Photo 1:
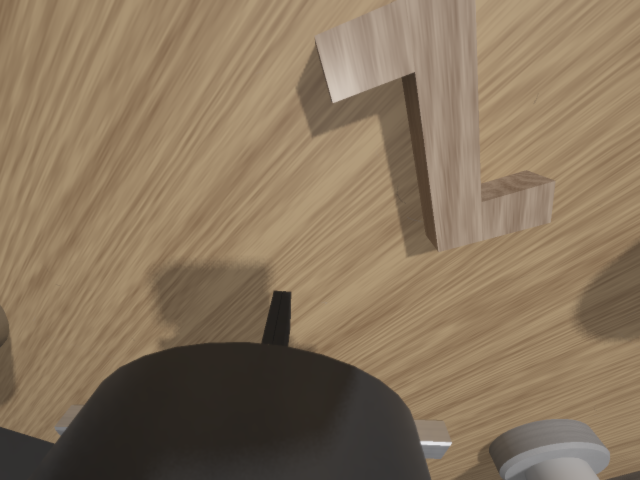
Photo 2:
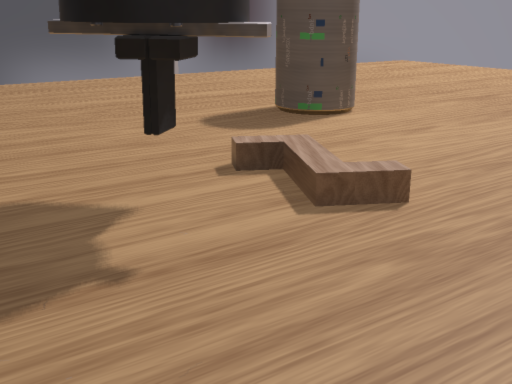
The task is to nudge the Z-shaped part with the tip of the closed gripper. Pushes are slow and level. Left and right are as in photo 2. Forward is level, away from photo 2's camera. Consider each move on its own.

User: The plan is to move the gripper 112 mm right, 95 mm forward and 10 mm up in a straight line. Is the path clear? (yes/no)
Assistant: yes

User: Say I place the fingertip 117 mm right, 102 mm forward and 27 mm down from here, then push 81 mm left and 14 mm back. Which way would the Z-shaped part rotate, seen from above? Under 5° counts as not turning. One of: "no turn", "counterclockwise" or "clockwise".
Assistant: counterclockwise

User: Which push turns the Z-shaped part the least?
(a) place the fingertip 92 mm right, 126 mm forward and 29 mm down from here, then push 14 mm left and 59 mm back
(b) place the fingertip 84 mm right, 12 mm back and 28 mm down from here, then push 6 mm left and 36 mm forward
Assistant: (b)

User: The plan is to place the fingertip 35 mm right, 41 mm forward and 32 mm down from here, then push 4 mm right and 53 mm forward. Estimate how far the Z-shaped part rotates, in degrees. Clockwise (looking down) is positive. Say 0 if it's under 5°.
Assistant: 21

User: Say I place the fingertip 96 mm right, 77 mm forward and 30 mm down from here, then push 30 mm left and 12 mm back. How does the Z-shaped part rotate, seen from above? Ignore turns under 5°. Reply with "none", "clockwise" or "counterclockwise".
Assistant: counterclockwise

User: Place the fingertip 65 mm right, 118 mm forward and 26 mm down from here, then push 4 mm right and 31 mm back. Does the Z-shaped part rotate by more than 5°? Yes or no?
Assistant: No
